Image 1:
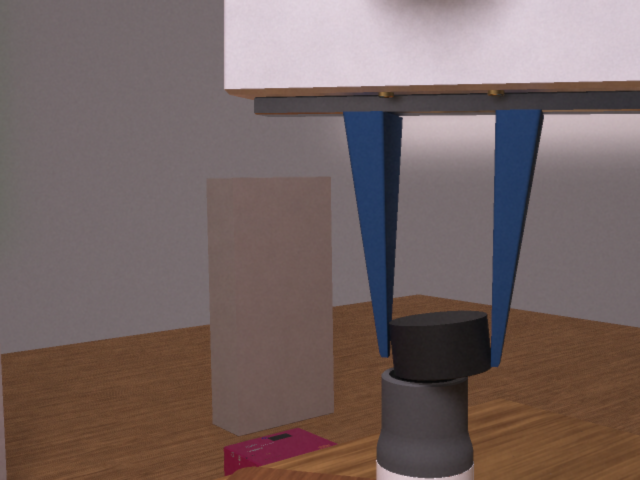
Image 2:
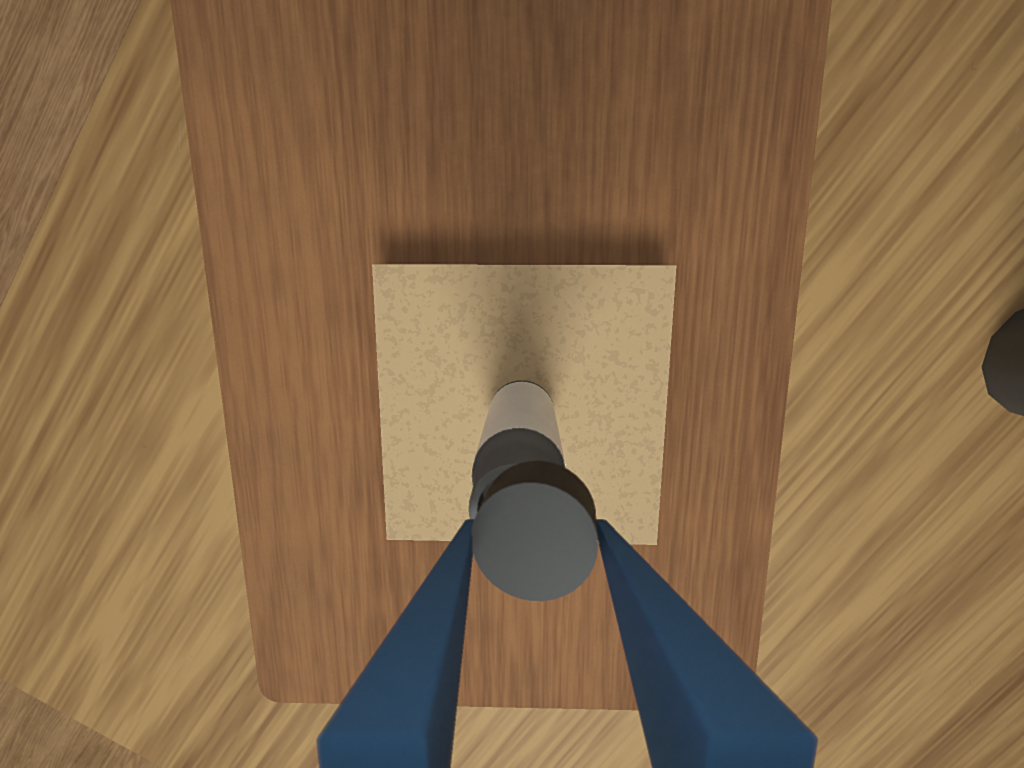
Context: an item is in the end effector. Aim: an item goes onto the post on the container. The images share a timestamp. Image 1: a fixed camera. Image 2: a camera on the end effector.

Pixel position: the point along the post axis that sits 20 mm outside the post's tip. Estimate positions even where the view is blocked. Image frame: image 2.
(515, 546)

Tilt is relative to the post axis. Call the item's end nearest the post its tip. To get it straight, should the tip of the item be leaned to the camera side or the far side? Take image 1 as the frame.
Lean it 3° to the far side.

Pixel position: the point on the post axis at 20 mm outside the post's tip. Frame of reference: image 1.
(423, 315)

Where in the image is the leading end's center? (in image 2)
(539, 514)

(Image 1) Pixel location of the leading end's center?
(443, 369)

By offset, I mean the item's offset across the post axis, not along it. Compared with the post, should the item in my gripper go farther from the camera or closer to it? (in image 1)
It should go farther from the camera.

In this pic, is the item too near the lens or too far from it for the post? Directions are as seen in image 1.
Too near

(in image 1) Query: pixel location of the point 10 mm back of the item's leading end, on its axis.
(439, 340)

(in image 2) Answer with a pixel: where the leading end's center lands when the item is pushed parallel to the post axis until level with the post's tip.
(538, 511)

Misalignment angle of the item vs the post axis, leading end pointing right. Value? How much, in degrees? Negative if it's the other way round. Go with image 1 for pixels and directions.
6

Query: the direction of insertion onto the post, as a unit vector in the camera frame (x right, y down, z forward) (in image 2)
[0.03, -0.21, 0.98]

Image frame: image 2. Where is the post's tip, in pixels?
(517, 510)

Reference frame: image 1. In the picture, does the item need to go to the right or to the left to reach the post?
It needs to go to the left.

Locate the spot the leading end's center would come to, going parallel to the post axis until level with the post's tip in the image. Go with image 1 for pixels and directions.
(443, 375)

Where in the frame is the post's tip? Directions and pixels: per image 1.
(424, 374)

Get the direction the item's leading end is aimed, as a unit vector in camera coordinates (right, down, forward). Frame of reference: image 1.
[0.11, 0.99, 0.02]

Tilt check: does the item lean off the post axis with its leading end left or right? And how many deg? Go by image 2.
right, 6°
